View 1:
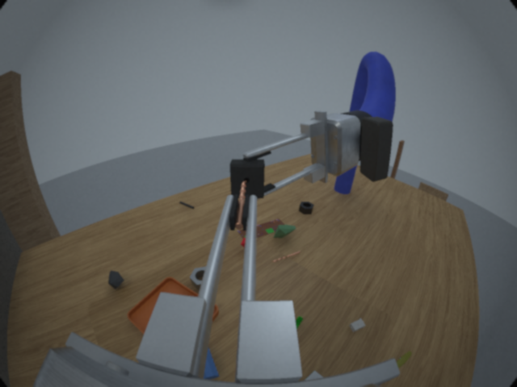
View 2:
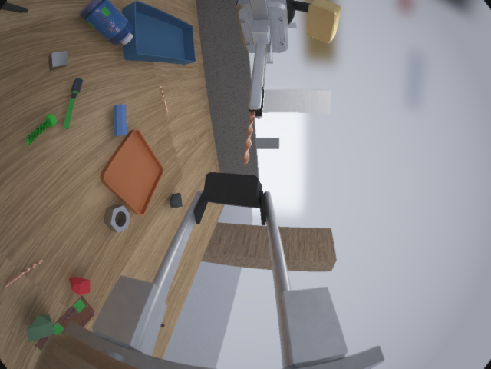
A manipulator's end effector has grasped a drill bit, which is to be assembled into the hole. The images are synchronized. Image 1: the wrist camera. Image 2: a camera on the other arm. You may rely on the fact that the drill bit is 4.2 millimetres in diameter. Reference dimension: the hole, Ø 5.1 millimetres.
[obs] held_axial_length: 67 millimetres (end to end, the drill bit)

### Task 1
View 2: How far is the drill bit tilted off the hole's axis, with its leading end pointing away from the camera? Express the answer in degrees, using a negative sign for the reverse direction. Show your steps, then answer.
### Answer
Leading end at (245, 163)
30 mm back along its center line: (251, 125)
If it were straight, that would be at (250, 125)
The difference has a component of 0.3 px closer to the camera
At about 0.58 px/mm, that's 0.3 / 0.58 = 0.5 mm
Its tail end leans asin(0.5 / 30) = 1° that way, so its leading end points farther from the camera
=> 1
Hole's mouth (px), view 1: (246, 180)
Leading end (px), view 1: (244, 182)
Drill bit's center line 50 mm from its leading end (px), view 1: (240, 211)
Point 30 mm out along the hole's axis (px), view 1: (245, 194)
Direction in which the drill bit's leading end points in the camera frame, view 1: [-0.02, -0.40, 0.92]
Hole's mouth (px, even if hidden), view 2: (240, 178)
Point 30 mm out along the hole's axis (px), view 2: (245, 137)
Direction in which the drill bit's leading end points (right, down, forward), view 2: [-0.13, 0.98, -0.12]
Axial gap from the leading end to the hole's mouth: 11.2 mm
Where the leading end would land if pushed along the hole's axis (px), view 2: (243, 178)
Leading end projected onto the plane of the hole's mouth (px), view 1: (245, 177)
